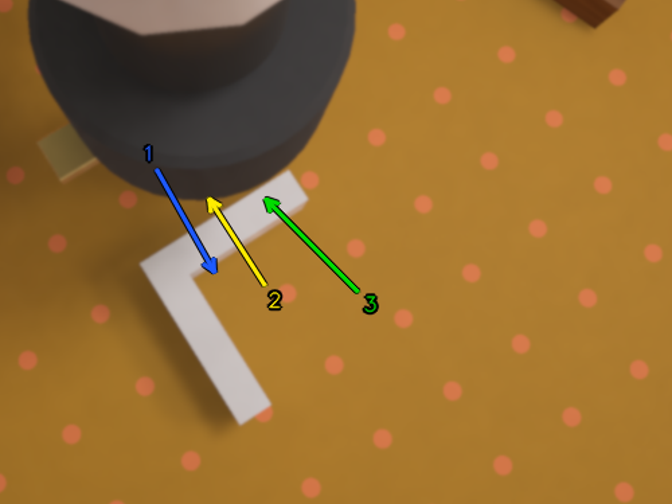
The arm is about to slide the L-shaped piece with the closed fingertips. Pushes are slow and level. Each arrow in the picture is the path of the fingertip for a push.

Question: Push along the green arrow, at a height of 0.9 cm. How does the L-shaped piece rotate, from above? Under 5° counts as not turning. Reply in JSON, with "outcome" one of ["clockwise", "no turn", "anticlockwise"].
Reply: {"outcome": "anticlockwise"}
